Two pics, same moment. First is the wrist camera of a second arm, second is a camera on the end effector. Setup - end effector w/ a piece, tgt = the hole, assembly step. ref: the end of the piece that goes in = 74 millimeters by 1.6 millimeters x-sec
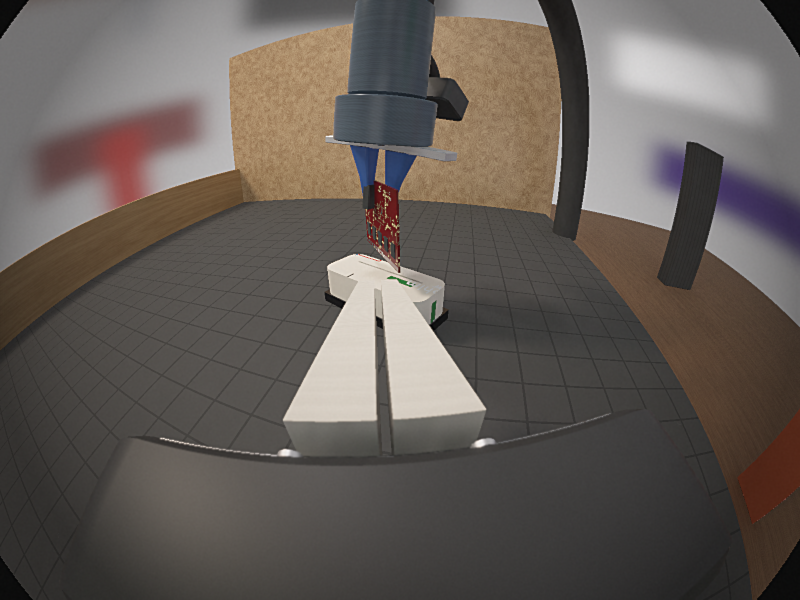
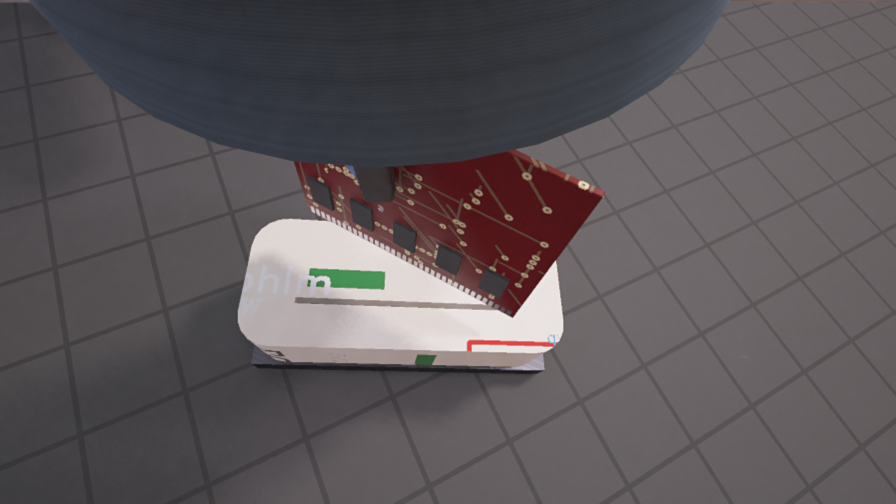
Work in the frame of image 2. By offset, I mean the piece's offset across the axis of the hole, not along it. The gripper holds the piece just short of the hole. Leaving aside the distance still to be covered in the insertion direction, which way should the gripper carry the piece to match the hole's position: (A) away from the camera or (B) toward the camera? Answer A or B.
B
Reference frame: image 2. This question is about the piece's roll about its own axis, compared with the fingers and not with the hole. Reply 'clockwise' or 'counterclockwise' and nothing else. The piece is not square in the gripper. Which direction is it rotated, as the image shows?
clockwise
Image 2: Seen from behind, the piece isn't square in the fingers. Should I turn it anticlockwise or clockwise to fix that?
anticlockwise
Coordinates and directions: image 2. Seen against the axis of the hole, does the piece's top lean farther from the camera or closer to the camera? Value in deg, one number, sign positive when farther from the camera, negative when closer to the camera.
+3
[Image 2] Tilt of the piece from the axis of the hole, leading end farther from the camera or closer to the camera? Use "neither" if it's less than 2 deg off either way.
closer
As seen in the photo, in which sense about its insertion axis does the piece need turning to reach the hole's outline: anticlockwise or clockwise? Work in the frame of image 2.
anticlockwise
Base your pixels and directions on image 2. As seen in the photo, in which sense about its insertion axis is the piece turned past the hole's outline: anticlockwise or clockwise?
clockwise
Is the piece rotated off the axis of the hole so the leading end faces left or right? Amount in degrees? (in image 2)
right, 1 deg
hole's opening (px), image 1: (388, 271)
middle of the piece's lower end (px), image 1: (381, 254)
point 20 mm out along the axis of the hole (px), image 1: (387, 250)
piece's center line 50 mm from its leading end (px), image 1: (378, 197)
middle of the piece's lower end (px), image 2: (408, 260)
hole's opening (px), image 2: (405, 304)
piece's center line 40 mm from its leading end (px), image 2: (413, 183)
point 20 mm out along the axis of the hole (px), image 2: (408, 284)
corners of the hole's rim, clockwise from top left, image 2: (298, 297), (507, 305), (507, 311), (297, 303)
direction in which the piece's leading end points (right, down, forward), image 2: [-0.11, 0.47, 0.87]
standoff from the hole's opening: 18.9 mm
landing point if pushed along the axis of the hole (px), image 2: (405, 281)
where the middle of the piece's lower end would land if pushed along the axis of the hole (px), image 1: (382, 274)
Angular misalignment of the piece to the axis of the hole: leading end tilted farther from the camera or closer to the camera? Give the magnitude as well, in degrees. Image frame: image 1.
farther, 3 deg
